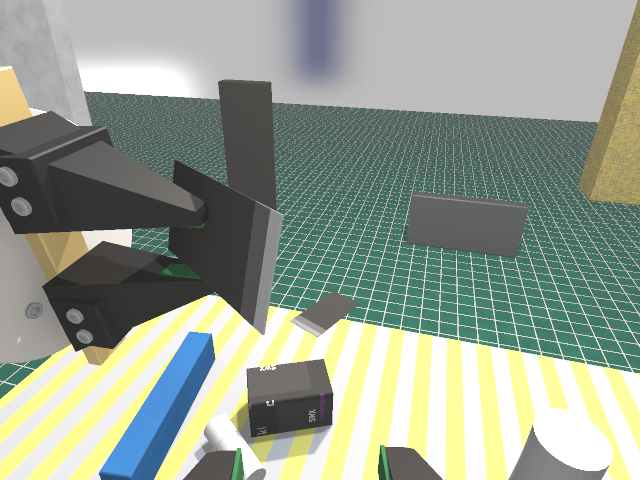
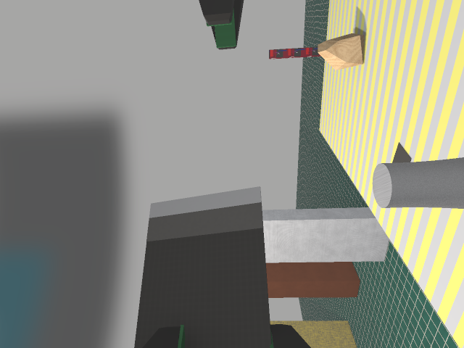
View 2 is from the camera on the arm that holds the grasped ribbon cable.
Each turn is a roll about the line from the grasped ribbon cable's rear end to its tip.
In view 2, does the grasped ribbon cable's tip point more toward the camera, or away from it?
Away

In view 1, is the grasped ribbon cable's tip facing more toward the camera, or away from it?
Toward

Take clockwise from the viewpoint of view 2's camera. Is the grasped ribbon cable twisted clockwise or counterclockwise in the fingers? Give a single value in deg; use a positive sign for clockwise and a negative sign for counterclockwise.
-19
